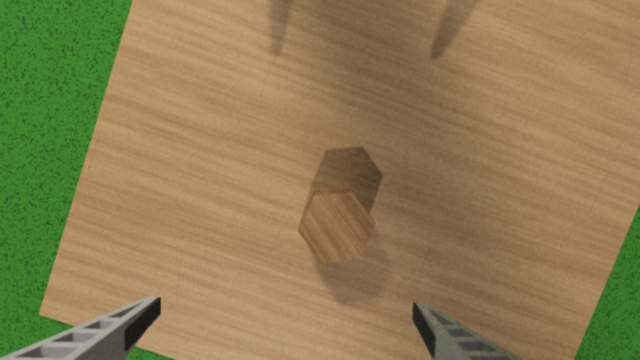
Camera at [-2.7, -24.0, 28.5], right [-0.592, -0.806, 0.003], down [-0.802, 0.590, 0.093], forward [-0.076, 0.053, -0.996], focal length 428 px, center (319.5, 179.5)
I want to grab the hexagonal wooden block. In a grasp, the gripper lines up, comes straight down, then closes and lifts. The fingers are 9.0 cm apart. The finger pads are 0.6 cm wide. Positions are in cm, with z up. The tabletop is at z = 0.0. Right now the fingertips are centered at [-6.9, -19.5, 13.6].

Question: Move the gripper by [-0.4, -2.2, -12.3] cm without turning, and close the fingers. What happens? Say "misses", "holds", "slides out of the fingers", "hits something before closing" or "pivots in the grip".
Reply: holds
